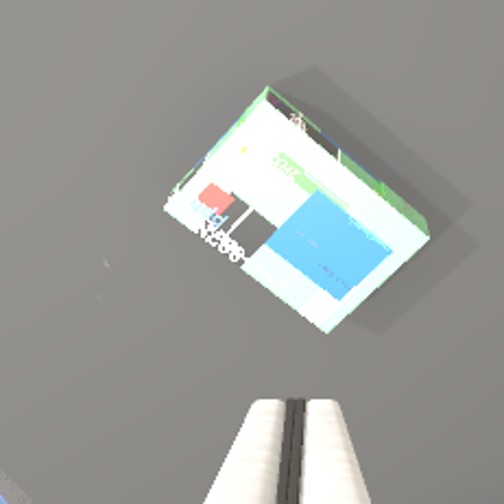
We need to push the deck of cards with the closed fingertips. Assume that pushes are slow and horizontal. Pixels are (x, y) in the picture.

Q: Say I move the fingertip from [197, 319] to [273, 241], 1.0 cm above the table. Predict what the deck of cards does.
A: It slides along with almost no turn.
